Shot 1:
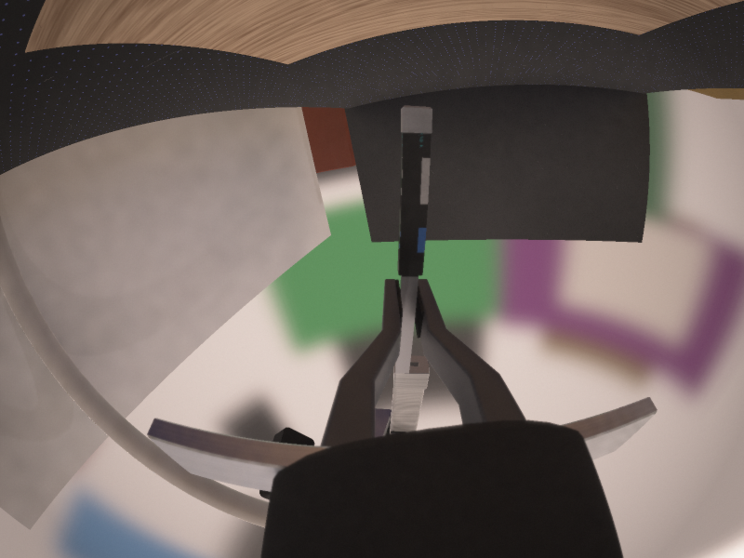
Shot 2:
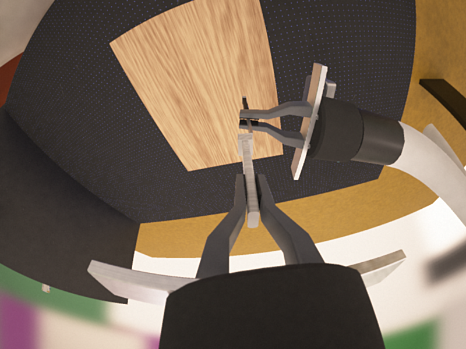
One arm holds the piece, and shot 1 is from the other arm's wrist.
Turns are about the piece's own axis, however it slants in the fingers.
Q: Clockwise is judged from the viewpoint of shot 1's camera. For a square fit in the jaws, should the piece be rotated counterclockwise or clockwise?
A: counterclockwise
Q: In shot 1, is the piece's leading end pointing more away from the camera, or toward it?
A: toward
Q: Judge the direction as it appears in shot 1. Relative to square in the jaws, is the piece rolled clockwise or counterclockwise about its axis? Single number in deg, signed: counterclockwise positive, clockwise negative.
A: -4
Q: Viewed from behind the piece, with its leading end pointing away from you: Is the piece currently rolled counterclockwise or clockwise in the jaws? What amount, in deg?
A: counterclockwise, 4°
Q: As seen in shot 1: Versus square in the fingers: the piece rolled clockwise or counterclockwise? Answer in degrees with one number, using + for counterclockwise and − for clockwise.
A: -4
